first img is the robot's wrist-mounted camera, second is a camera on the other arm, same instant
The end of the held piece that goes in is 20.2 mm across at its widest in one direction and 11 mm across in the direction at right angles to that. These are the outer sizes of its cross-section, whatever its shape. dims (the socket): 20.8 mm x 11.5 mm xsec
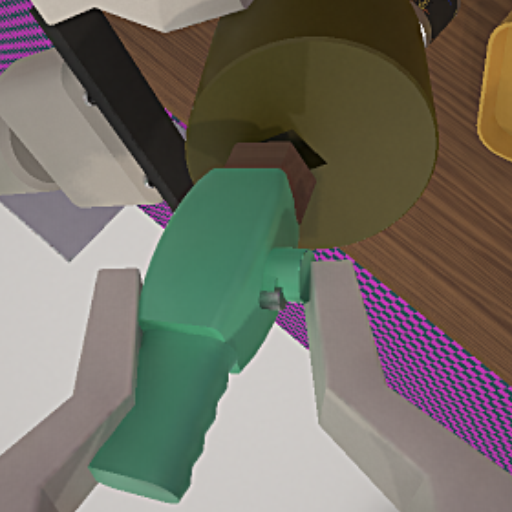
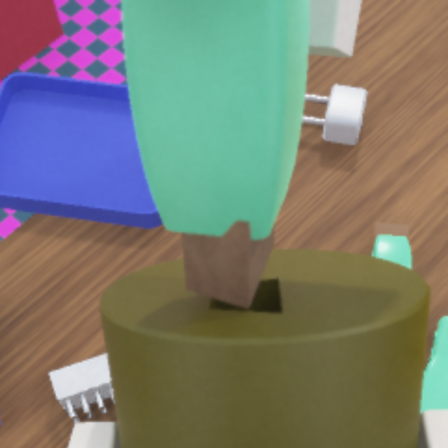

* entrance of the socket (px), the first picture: (275, 159)
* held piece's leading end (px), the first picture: (269, 160)
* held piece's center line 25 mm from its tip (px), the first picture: (233, 243)
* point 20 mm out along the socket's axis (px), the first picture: (268, 215)
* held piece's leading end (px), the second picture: (229, 274)
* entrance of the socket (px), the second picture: (246, 295)
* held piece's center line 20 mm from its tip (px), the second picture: (225, 148)
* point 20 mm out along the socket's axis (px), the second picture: (239, 165)
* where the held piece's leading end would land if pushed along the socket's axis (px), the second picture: (231, 296)
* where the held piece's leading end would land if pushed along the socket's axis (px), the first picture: (270, 151)
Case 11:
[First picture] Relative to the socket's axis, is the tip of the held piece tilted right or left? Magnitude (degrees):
11.7° right
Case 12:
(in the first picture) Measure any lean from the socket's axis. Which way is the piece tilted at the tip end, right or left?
Right
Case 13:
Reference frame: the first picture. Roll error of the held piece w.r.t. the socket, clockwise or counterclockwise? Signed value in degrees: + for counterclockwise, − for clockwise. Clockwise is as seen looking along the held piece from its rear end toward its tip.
-12.0
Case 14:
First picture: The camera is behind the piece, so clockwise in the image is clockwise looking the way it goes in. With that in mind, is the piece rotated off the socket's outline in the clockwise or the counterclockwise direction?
It's rotated off in the clockwise direction.
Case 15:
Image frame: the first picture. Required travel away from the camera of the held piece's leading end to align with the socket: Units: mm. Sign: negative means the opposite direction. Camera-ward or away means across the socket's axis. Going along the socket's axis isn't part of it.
2.2
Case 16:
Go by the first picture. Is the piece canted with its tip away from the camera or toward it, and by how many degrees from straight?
Tip toward the camera, 9.8°
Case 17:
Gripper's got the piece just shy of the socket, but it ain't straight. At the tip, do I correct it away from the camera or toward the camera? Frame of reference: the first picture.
Away
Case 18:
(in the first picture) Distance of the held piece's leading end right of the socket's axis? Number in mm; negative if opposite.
-1.3
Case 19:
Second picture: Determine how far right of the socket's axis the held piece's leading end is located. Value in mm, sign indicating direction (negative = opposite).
-2.5
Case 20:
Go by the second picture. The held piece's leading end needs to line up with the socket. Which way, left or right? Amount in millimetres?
2.5 mm right
